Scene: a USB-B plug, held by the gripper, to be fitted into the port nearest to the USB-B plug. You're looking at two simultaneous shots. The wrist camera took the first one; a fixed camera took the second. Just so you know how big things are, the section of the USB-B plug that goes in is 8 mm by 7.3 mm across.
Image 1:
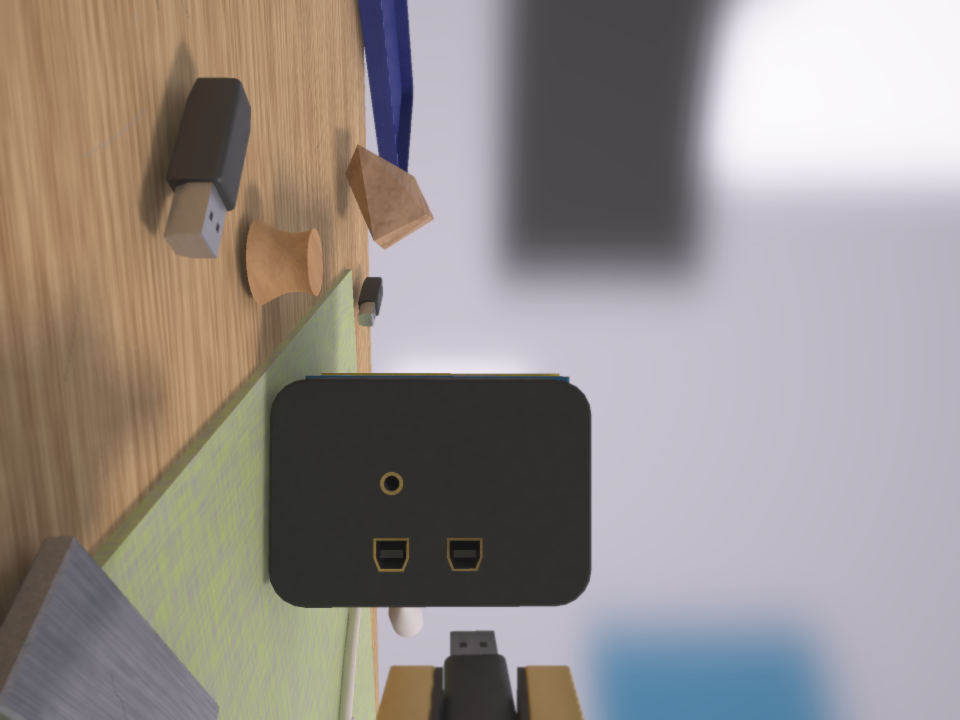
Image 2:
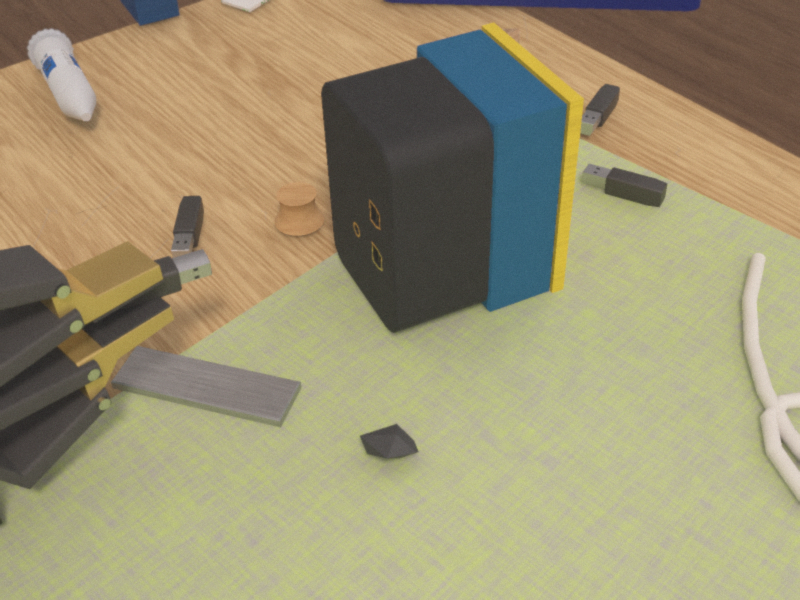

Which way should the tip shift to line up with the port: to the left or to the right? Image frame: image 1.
left
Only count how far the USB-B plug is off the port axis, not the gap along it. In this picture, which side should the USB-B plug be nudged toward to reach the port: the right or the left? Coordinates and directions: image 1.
It should be nudged toward the left.
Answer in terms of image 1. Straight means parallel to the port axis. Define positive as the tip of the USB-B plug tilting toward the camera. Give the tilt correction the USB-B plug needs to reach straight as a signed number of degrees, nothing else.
-2
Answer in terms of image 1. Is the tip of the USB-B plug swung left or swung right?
It's swung left.
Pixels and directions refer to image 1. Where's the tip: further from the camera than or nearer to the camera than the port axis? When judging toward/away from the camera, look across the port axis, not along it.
nearer
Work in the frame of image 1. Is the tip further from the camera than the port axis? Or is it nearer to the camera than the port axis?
nearer
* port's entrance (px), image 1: (464, 554)
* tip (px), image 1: (471, 650)
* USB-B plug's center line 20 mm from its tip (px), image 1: (477, 712)
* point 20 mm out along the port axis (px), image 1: (464, 577)
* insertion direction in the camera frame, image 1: [-0.02, 0.02, 1.00]
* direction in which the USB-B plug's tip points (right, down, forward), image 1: [-0.05, -0.02, 1.00]
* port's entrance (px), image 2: (374, 215)
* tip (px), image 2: (208, 262)
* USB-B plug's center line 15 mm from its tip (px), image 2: (168, 275)
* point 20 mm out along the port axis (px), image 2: (326, 231)
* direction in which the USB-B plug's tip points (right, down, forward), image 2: [0.88, -0.31, 0.35]
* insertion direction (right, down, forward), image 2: [0.90, -0.31, 0.30]
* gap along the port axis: 66 mm
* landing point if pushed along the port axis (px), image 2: (373, 211)
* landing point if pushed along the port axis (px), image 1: (469, 549)
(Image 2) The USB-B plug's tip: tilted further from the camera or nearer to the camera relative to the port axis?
further
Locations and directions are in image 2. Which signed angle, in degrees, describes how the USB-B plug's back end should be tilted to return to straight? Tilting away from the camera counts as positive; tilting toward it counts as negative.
+3°
